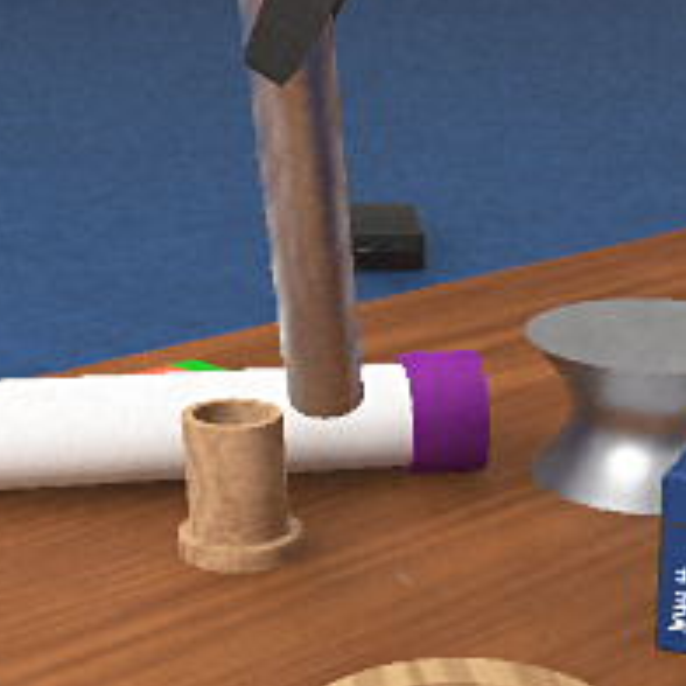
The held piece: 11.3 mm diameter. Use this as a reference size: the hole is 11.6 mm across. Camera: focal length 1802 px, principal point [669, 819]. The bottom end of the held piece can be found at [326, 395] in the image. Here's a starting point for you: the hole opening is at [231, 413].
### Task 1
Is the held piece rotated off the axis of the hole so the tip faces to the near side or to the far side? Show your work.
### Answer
If it were straight, the held piece would be seen about 73° from end-on
It's seen about 54° from end-on
Its rear end leans 73 - 54 = 19° to the near side, so its tip points to the far side
Answer: Far side
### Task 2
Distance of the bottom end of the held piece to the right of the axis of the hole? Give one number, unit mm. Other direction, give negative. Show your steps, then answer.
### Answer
Tip at [326, 395], hole at [231, 413]
Gap along the axis ≈ 3.0 mm
Pushed straight in, it lands at [327, 415]
Its miss has a component of 95.0 px right
Scale that way ≈ 6.76 px/mm
Offset = 95.0 / 6.76 = 14.1 mm
Answer: 14.1
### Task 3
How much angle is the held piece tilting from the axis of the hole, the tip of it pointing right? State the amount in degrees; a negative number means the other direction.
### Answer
3
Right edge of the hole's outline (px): [270, 412]
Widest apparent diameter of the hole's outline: 78 px
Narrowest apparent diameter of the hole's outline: 24 px
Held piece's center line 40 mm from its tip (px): [300, 149]
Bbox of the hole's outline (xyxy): [192, 401, 270, 425]
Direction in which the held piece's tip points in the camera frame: [-0.06, 0.65, 0.76]
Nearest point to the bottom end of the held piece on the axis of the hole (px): [230, 393]
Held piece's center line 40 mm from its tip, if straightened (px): [312, 114]
